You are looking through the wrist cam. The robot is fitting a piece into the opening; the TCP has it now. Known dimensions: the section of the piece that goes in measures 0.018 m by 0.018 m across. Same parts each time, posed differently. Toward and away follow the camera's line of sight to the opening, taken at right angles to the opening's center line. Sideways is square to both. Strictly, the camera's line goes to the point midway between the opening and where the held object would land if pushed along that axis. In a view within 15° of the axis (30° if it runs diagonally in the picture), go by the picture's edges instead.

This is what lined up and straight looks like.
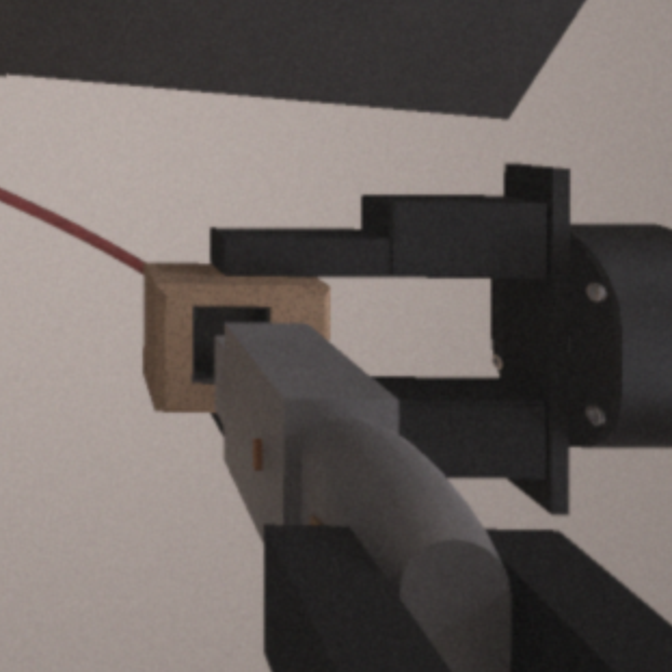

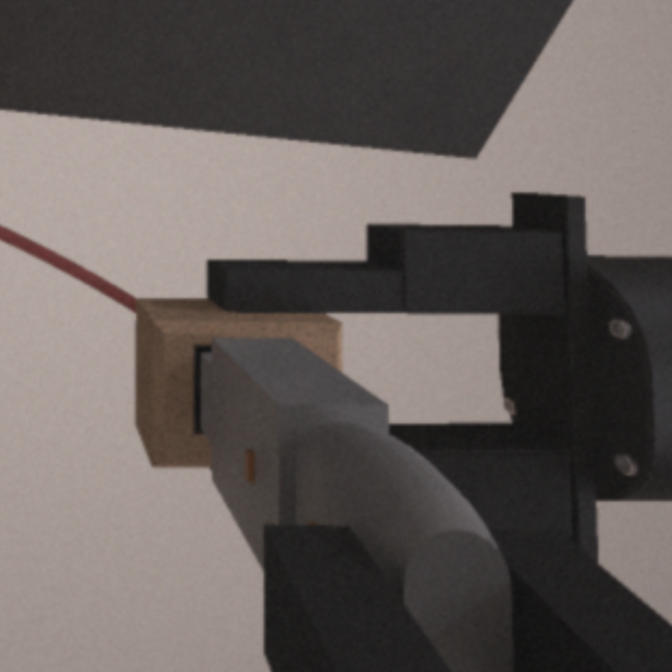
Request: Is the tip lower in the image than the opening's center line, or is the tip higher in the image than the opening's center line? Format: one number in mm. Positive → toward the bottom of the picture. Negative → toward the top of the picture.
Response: 0
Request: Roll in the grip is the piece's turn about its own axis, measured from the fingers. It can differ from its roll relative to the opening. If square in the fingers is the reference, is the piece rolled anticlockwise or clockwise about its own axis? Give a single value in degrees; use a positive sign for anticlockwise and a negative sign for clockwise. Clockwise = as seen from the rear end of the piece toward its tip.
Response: -1
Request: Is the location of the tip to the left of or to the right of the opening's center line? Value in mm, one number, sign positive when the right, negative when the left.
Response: 0
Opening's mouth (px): (236, 389)
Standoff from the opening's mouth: 1 mm

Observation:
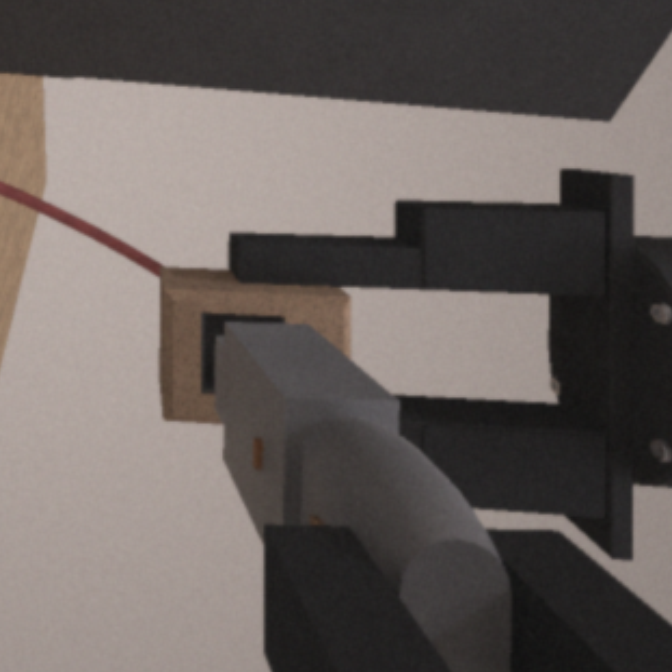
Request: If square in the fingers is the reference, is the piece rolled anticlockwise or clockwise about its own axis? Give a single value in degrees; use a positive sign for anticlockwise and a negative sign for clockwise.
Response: -1
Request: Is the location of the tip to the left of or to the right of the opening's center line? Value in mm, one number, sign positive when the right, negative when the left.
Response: 0
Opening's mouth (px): (242, 355)
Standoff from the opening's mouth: 11 mm

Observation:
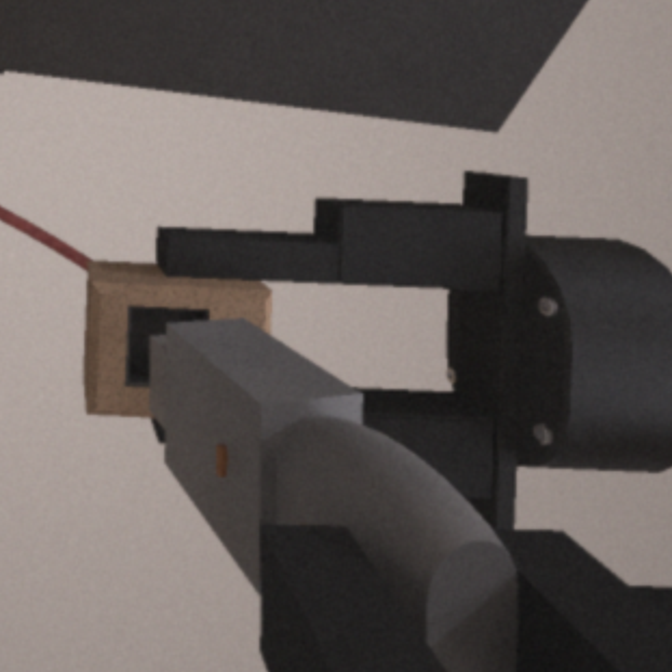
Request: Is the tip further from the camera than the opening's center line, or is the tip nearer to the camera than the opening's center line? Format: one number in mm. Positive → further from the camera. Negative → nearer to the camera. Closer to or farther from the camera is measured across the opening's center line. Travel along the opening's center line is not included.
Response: 1
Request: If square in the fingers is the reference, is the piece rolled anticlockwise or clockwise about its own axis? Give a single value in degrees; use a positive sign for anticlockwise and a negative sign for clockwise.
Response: 0
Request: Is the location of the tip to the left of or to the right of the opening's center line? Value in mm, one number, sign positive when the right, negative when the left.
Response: 1
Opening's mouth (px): (167, 348)
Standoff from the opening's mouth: 13 mm

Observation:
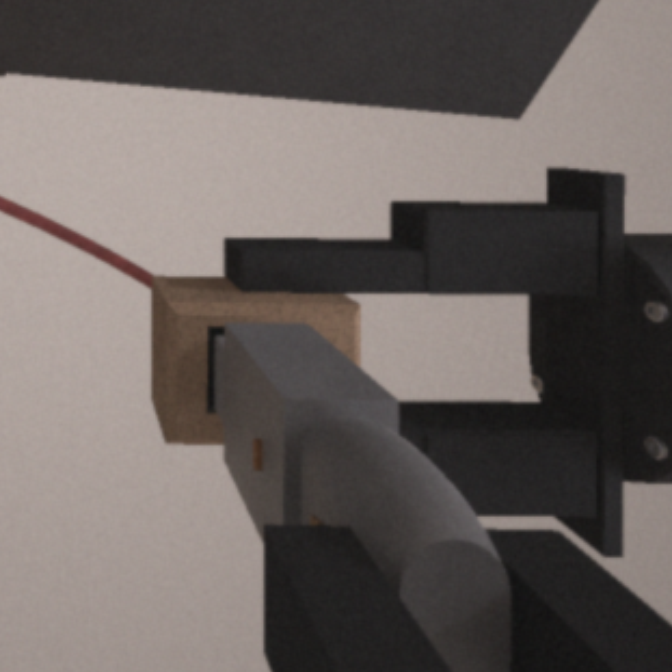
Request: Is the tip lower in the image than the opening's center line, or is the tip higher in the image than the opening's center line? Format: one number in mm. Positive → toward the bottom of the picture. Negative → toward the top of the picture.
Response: 0
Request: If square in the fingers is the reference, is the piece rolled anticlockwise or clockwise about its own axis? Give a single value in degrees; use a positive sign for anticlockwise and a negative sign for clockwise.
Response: 0
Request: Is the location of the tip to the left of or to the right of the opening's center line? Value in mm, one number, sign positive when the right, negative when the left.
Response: 0
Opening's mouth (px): (250, 370)
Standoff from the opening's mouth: 0 mm

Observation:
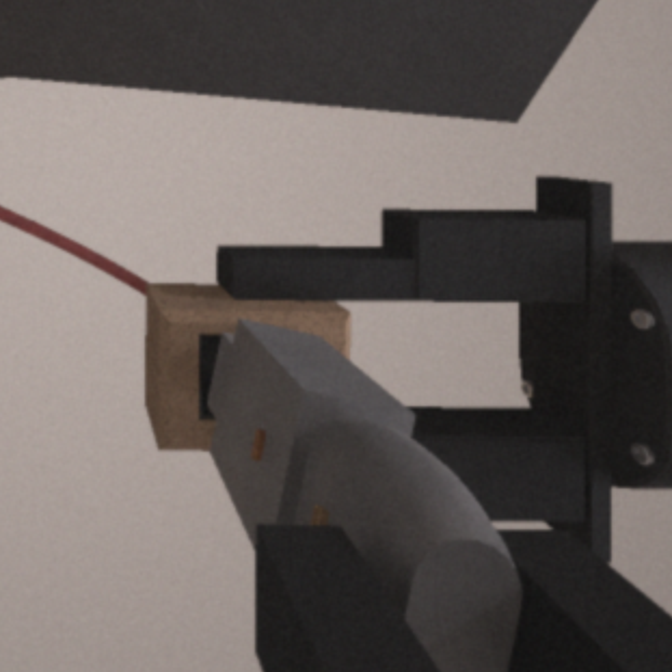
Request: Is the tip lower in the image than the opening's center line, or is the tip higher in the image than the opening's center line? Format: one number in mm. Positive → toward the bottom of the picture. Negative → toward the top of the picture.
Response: -2
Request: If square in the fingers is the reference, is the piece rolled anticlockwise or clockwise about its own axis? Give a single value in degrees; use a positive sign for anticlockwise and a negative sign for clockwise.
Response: -12
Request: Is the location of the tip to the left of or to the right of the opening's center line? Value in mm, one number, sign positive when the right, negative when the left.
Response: 1
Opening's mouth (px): (242, 377)
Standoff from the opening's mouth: 2 mm

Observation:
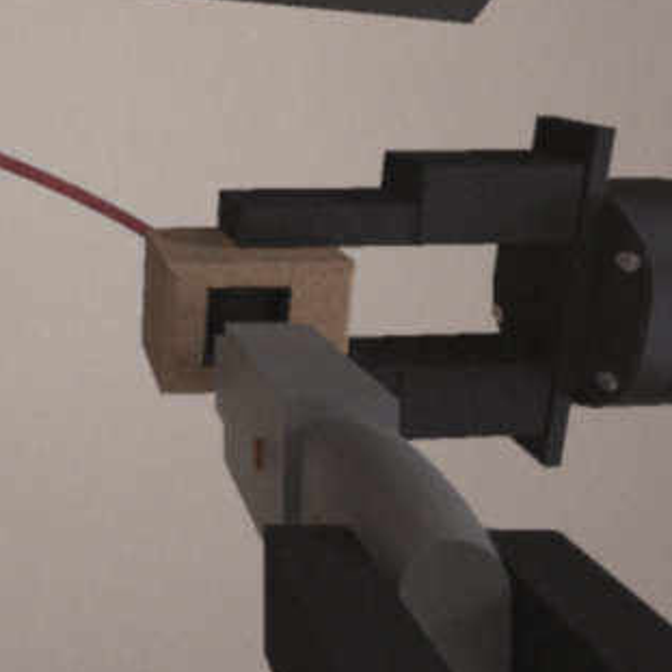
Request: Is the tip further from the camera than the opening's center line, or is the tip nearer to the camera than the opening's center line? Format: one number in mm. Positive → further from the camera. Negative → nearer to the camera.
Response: 8
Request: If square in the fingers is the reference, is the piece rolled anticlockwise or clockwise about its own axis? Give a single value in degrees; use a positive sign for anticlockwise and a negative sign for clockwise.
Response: 0
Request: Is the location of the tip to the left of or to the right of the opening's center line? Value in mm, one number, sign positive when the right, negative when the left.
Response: -5
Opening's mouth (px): (246, 326)
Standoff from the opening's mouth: 4 mm

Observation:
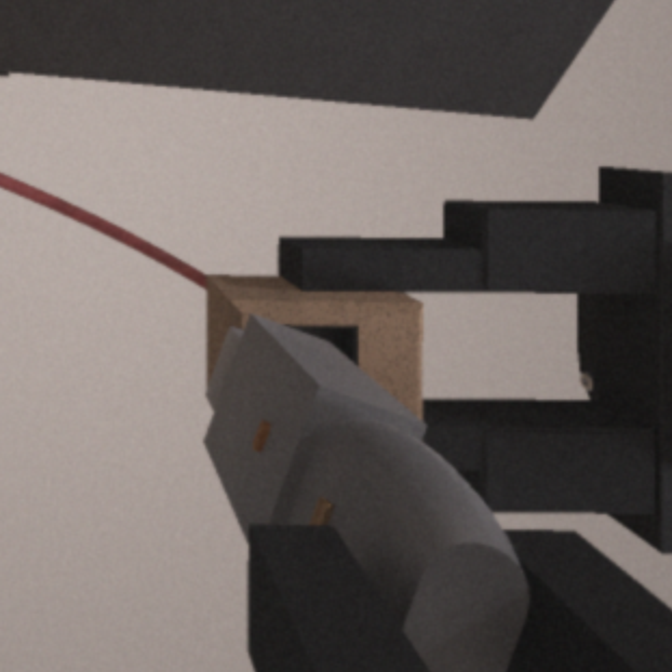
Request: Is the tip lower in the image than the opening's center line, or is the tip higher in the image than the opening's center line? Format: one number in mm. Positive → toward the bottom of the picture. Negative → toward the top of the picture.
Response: 0
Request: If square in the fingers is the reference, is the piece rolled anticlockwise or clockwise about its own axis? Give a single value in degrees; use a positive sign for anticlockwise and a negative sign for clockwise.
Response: -20
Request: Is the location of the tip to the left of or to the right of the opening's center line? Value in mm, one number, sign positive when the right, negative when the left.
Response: -16
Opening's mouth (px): (314, 368)
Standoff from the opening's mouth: 2 mm
